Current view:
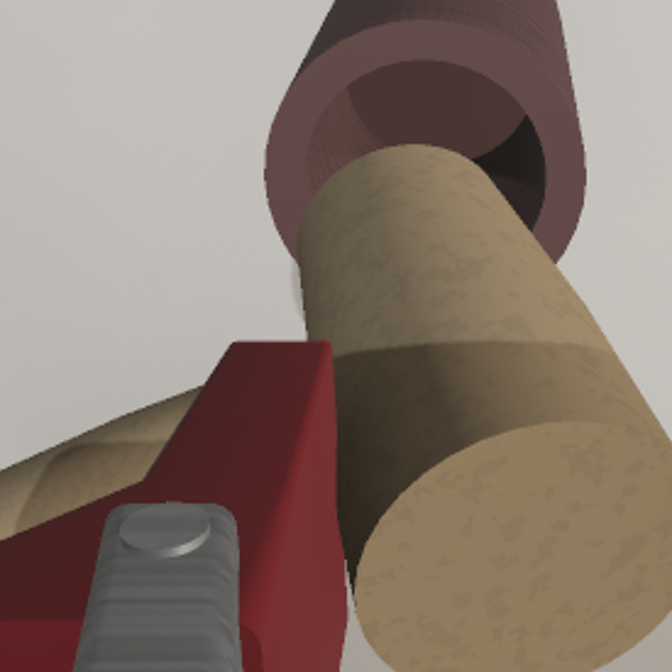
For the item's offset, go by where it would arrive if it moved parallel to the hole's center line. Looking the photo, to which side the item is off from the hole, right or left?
Left
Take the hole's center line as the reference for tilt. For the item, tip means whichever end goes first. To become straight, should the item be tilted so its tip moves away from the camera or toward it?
It should be tilted so its tip moves away from the camera.
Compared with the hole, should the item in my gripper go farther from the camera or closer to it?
It should go closer to the camera.
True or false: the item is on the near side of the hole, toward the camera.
False
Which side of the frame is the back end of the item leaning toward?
Right
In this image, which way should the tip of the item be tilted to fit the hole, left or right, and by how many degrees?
Right, 17 degrees
